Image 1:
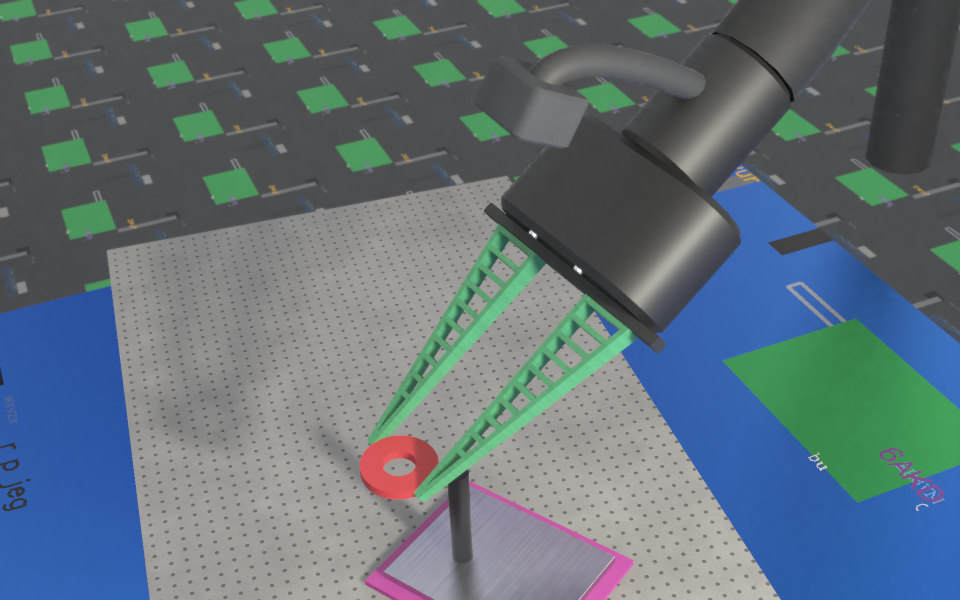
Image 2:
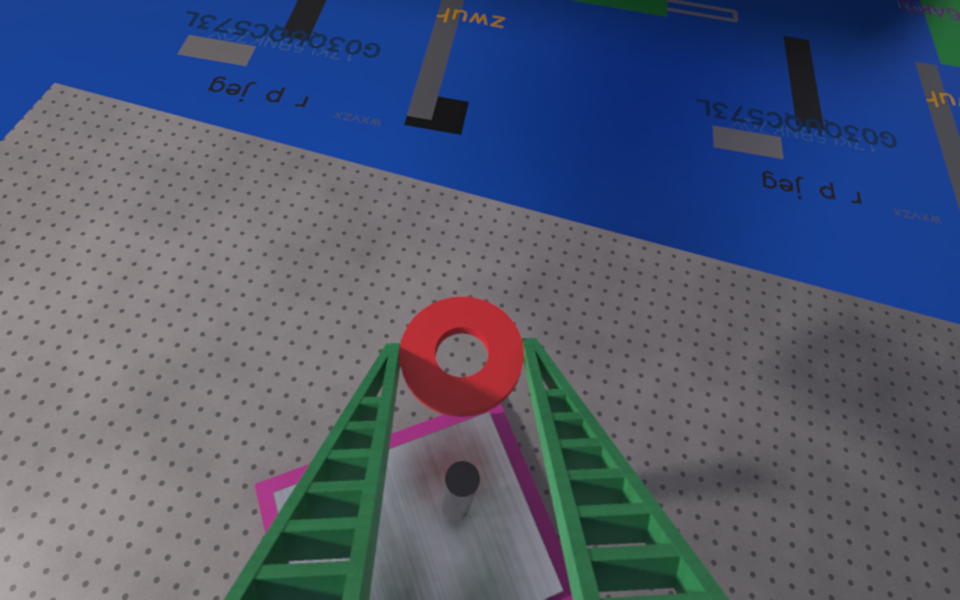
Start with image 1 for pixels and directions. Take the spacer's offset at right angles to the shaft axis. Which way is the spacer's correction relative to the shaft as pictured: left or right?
Right
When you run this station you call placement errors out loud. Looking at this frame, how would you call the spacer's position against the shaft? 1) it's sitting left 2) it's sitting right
1
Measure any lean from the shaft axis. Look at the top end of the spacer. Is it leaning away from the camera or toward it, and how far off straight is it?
Toward the camera, 3 degrees
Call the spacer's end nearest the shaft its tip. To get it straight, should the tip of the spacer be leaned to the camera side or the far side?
Lean it 3° to the camera side.
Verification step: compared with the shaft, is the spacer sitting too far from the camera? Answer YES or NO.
NO
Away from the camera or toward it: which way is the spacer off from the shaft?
toward
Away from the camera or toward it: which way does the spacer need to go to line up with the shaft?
away
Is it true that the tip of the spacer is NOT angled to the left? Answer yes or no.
no
